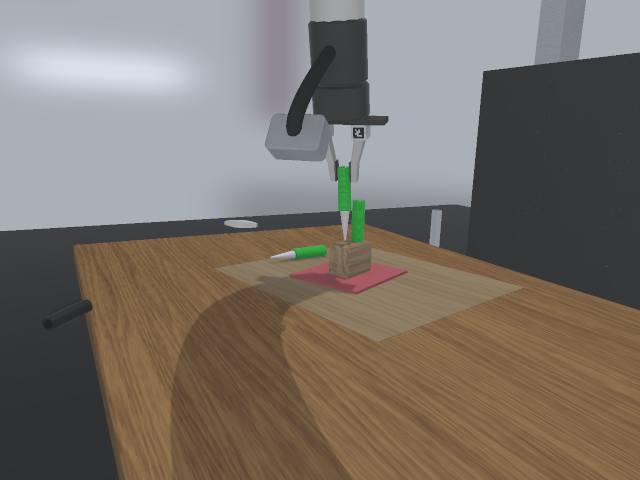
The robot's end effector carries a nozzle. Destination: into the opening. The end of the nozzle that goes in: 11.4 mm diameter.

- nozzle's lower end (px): (345,240)
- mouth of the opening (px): (346,244)
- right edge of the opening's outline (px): (351,244)
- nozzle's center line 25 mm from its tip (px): (344,219)
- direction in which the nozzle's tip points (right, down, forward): [0.02, 0.98, 0.18]
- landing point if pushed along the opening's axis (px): (344,244)
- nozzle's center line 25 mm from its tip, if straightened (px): (345,219)
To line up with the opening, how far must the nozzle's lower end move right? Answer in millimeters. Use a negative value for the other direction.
1.4
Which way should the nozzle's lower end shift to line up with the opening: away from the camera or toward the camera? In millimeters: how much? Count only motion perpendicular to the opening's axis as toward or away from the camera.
Unclear from this view: somewhere between 12.0 mm toward and 10.0 mm away. A closer look or another angle would help.
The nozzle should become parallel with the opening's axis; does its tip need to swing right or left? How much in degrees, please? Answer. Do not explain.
3 deg left
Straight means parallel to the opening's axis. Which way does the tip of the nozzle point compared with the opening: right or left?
Right
